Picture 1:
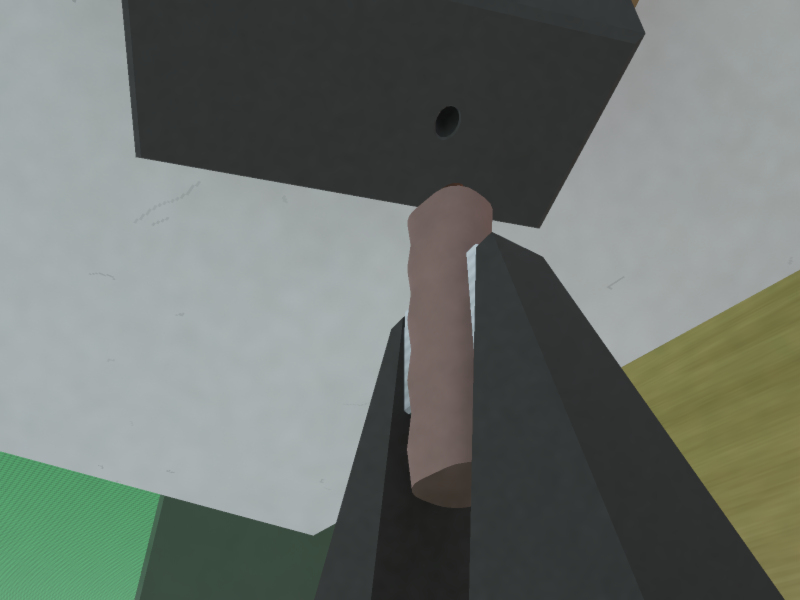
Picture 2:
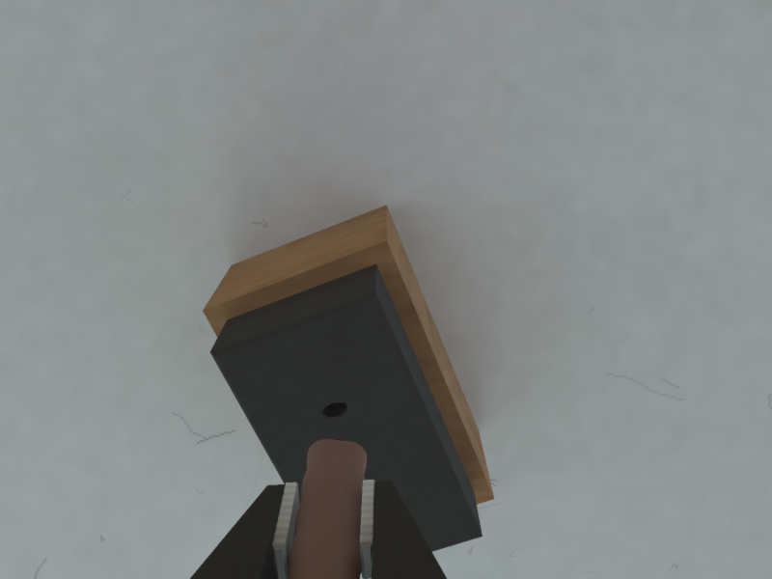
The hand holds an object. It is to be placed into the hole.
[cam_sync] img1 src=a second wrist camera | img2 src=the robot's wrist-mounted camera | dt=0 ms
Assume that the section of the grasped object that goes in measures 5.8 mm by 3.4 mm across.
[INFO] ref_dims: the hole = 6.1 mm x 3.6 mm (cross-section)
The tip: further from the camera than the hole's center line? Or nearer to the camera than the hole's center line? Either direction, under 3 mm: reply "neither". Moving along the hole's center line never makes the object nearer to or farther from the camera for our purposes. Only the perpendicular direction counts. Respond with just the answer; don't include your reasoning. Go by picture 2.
neither
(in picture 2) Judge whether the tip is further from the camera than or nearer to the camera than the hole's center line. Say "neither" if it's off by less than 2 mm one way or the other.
neither
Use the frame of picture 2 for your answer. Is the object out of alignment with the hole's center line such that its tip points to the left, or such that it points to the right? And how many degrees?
0°
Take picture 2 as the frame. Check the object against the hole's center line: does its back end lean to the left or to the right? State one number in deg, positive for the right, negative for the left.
0
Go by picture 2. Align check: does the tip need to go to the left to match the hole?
yes
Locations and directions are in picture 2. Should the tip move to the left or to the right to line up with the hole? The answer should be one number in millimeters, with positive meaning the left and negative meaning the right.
1.7
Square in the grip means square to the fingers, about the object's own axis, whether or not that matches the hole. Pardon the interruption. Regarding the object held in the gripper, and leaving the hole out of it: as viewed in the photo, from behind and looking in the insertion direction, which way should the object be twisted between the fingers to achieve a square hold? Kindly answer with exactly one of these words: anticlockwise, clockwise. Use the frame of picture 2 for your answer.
anticlockwise
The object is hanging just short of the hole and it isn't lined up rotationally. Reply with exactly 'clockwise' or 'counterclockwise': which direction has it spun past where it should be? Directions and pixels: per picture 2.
clockwise
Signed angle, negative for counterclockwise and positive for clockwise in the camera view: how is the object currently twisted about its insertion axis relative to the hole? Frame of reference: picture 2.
28°
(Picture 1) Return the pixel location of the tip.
[448, 194]
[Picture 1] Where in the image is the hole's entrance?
[447, 123]
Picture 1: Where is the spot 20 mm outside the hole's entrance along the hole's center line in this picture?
[452, 208]
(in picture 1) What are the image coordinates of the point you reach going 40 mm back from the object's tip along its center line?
[461, 435]
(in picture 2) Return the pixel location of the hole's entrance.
[335, 410]
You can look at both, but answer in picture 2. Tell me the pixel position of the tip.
[338, 445]
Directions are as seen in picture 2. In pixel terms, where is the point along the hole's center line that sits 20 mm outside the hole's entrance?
[328, 464]
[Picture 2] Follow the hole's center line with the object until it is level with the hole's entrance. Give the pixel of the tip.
[342, 406]
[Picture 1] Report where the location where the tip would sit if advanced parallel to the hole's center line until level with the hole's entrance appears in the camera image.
[444, 133]
